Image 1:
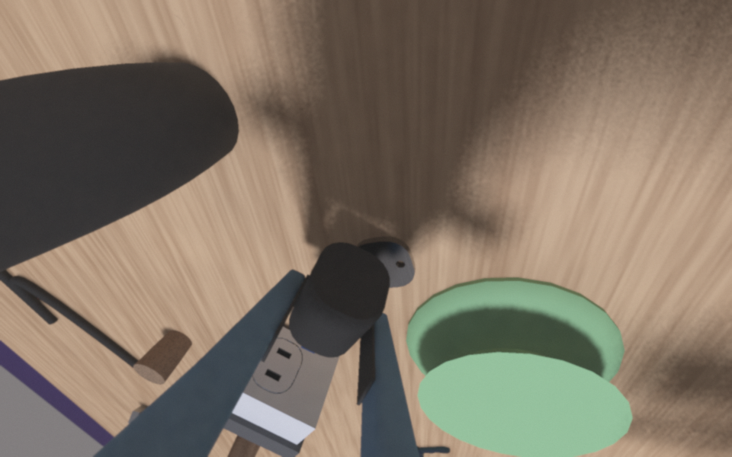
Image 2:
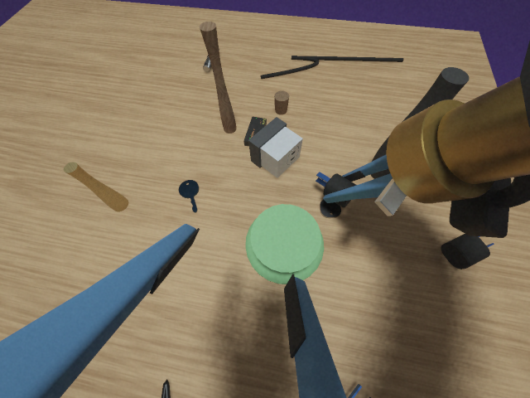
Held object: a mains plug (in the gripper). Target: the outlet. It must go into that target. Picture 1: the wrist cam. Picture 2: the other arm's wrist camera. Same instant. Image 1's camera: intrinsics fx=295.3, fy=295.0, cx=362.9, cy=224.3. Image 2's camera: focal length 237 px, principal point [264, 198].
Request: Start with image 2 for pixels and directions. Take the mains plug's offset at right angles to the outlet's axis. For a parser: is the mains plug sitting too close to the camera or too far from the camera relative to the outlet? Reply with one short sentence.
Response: It is too close to the camera.
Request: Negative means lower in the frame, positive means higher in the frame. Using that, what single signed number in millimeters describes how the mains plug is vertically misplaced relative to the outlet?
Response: -3.1 mm
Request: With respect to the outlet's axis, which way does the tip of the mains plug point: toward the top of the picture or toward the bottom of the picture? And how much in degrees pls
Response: down, 4°
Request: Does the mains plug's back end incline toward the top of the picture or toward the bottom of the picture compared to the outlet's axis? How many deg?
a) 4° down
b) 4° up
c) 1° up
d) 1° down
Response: b
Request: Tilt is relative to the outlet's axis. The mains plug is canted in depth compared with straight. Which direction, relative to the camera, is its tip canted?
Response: Away from the camera
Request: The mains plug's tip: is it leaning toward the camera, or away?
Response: away
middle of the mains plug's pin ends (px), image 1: [313, 335]
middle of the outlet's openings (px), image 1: [278, 363]
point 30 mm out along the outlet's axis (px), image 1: [295, 337]
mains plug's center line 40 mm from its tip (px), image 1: [345, 289]
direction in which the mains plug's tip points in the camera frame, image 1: [-0.39, 0.65, 0.65]
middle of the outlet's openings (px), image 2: [292, 155]
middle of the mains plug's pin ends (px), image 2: [317, 176]
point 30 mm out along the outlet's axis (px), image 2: [310, 168]
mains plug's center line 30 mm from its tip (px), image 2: [337, 189]
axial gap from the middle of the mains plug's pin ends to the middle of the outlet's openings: 44.2 mm
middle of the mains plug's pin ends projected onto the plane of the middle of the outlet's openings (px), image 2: [290, 156]
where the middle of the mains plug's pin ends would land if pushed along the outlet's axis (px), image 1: [285, 375]
